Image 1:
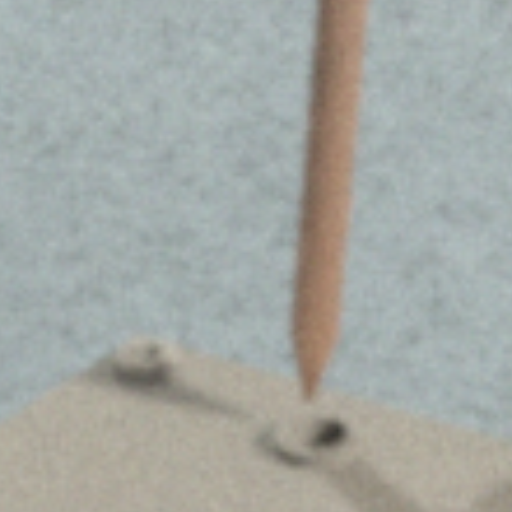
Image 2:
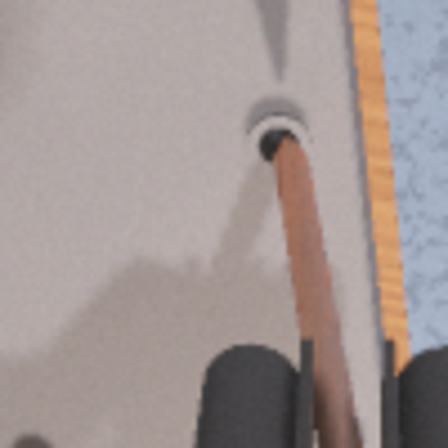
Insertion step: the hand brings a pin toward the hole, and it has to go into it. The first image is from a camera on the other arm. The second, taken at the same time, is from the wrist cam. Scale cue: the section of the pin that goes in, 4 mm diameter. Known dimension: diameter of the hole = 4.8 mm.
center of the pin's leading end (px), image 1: (308, 401)
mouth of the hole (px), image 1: (318, 433)
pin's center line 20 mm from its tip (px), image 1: (327, 174)
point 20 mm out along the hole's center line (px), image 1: (303, 207)
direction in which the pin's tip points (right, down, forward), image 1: [-0.07, 0.94, 0.33]
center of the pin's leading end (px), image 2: (287, 137)
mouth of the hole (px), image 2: (278, 146)
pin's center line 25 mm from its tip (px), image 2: (305, 247)
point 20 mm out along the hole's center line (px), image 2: (272, 218)
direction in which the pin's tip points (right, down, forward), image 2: [-0.09, -0.53, 0.84]
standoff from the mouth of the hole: 1.8 mm
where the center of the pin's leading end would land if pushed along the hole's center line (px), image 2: (287, 131)
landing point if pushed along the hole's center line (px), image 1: (309, 421)
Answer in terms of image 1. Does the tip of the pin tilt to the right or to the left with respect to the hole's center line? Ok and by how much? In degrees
8° left
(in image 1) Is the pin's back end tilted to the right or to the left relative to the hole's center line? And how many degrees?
8° right
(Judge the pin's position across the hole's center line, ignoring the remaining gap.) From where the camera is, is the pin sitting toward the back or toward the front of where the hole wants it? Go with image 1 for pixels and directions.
back
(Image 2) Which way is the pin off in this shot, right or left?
It's off to the right.
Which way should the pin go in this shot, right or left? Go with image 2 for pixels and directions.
It should go left.
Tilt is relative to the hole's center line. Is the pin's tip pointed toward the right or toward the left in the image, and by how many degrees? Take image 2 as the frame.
Toward the left, 7°
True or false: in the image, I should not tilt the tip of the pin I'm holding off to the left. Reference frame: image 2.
True
